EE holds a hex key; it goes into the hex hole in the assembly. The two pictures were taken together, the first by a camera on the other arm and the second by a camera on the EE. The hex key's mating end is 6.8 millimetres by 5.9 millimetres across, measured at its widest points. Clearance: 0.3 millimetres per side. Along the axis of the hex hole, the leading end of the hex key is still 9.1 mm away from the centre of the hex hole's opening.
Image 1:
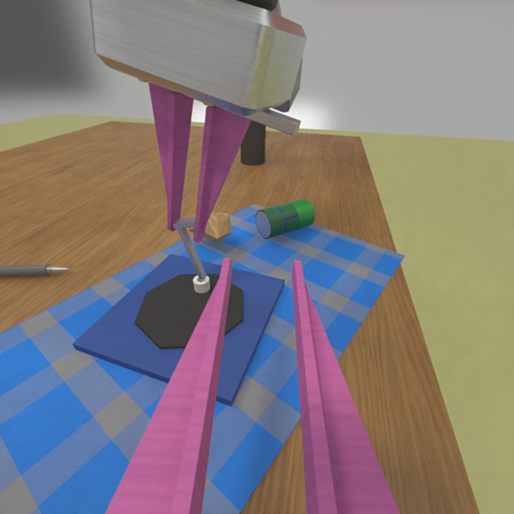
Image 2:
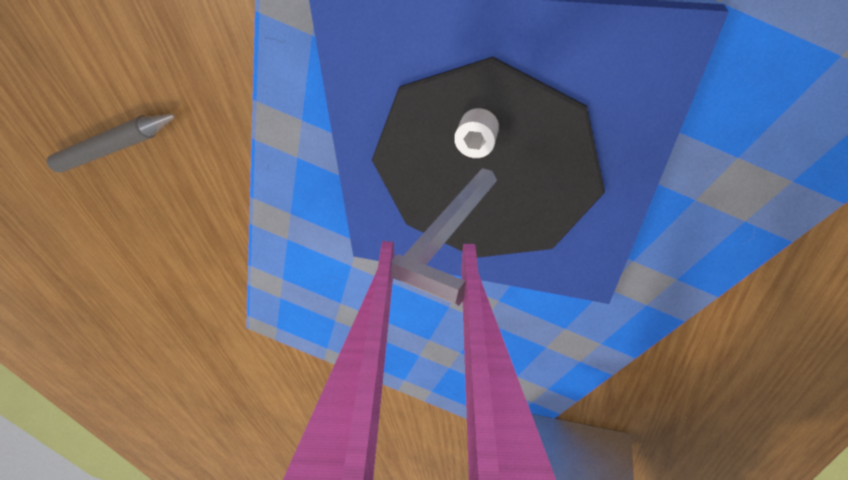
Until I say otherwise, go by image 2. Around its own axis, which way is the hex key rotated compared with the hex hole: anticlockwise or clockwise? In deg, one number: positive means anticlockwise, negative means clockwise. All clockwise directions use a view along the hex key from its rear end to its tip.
4

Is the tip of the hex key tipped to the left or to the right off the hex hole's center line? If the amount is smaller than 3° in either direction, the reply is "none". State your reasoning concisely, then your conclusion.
Tip at (487, 176)
30 mm back along its center line: (438, 233)
If it were straight, that would be at (469, 240)
The difference has a component of 31.6 px to the left
At about 3.71 px/mm, that's 31.6 / 3.71 = 8.5 mm
Its rear end leans asin(8.5 / 30) = 16° that way, so its tip points to the right
Final answer: right

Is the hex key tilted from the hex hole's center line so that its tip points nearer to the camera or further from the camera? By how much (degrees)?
nearer, 4°

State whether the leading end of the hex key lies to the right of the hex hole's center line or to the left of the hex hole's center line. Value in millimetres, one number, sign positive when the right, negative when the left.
7.5

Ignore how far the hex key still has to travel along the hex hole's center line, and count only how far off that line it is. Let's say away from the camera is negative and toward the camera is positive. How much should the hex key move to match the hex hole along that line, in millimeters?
+5.4 mm
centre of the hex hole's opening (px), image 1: (201, 279)
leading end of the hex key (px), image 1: (203, 277)
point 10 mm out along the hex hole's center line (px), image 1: (199, 269)
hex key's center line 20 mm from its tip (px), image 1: (193, 255)
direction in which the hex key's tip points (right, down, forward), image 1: [0.26, 0.84, 0.48]
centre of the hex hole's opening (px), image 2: (474, 140)
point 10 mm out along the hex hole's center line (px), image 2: (468, 157)
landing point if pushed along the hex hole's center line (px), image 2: (492, 161)
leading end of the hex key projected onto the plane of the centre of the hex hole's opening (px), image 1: (204, 286)

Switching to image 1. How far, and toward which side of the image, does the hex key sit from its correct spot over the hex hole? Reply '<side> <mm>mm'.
right 1.6mm

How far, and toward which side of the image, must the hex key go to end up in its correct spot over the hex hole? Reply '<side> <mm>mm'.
left 1.6mm

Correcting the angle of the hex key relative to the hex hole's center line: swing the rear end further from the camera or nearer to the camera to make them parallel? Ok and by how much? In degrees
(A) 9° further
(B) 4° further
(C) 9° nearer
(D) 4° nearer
C

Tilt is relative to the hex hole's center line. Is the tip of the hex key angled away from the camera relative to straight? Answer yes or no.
no
